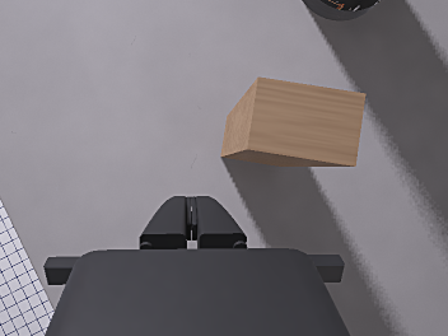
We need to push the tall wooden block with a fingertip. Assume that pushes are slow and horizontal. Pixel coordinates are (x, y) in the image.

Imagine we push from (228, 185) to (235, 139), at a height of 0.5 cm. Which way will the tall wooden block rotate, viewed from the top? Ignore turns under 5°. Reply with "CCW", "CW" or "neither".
CW
